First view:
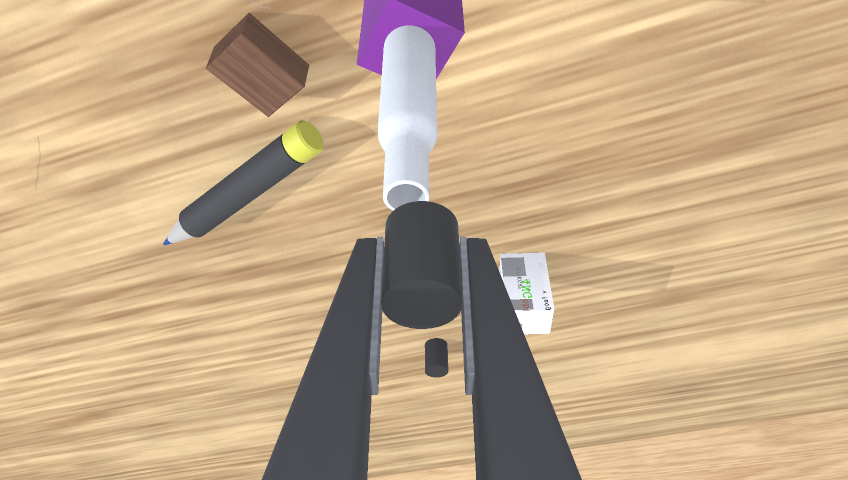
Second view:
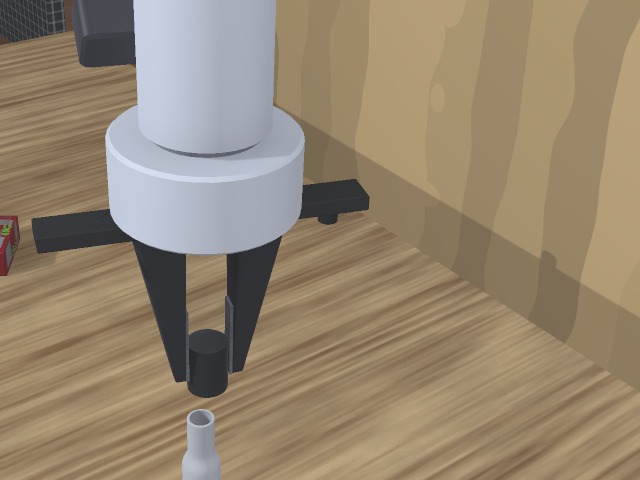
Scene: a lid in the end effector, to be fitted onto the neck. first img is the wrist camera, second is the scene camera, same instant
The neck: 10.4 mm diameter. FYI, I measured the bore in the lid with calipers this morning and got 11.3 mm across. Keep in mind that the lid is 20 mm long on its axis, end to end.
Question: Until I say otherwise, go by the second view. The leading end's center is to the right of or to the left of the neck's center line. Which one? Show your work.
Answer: Leading end at (207, 385), neck at (200, 417)
Gap along the axis ≈ 12.0 mm
Pushed straight on, it lands at (207, 410)
Its miss has a component of 6.9 px to the right
Scale that way ≈ 2.68 px/mm
Offset = 6.9 / 2.68 = 2.6 mm
=> Right
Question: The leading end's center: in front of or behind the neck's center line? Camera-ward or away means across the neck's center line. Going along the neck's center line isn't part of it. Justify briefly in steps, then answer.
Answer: The second view: leading end at (207, 385), neck at (200, 417)
The first view: leading end at (421, 226), neck at (406, 198)
Let g be the gap along the axis, d the offset away from the second view's camera, and s the offset to the right in the second view
s ≈ 2.6 mm
In the second view it looks 11.8 mm out along the axis: 0.75 g + 0.66 d = 11.8
In the first view it looks 5.8 mm out along the axis: 0.7 g - 0.7 d + 0.15 s = 5.8
Solving: g = 12.0 mm, d = 4.3 mm
=> Behind
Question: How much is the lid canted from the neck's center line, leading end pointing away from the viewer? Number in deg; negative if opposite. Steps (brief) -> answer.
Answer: If it were straight, the lid would be seen about 50° from end-on
It's seen about 51° from end-on
Its tail end leans 51 - 50 = 1° away from the viewer, so its leading end points toward the viewer
=> -1
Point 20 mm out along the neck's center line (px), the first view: (404, 267)
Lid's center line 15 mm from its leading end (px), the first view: (421, 282)
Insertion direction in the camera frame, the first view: [0.00, -0.74, 0.67]
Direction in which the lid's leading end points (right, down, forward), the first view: [0.00, -0.73, 0.68]
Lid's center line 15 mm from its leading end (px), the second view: (207, 353)
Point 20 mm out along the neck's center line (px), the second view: (200, 376)
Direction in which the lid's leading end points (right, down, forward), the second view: [-0.04, 0.86, 0.51]
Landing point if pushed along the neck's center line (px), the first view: (421, 186)
